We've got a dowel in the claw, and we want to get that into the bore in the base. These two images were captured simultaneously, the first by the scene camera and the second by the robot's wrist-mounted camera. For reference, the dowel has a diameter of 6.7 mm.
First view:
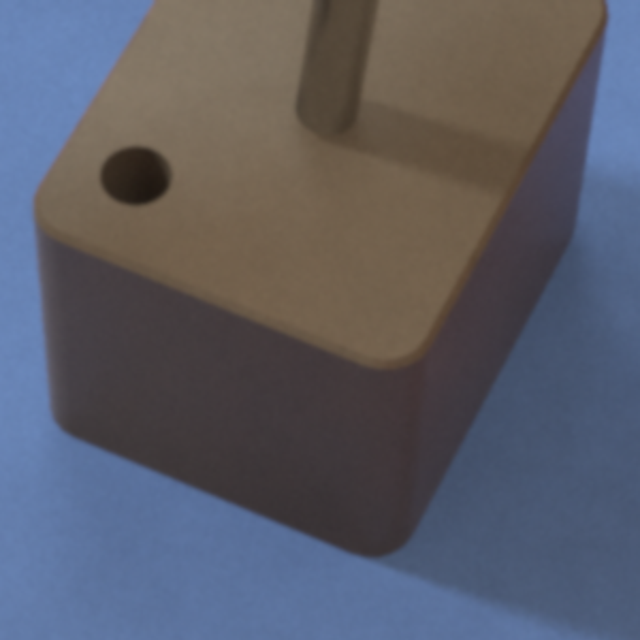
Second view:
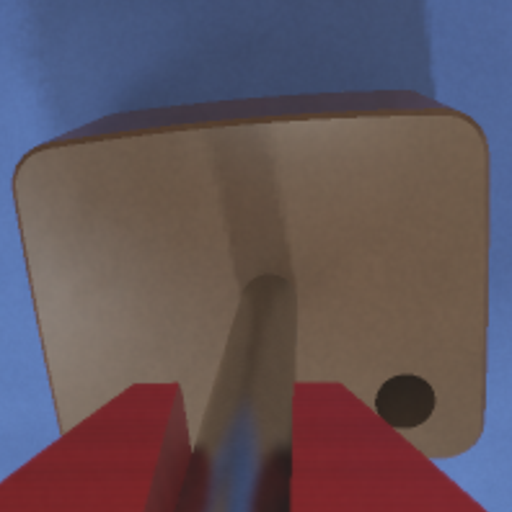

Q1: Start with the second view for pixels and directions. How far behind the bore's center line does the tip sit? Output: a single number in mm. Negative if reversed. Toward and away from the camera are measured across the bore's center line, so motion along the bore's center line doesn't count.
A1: -15.4
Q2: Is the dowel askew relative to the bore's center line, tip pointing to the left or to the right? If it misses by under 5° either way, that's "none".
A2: none
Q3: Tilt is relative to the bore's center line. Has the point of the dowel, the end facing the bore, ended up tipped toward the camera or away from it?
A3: Away from it
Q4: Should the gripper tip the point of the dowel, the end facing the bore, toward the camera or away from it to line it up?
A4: Toward the camera
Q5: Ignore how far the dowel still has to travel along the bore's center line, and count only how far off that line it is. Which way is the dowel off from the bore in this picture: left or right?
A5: left
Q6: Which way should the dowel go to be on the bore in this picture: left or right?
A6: right
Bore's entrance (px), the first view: (136, 175)
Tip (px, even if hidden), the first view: (326, 112)
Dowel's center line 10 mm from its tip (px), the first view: (336, 55)
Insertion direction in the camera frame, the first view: [0.00, 0.45, 0.89]
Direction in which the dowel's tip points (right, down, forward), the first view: [-0.07, 0.41, 0.91]
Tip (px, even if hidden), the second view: (269, 300)
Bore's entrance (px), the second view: (405, 402)
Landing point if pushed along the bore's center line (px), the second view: (269, 299)
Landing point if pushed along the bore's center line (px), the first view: (326, 114)
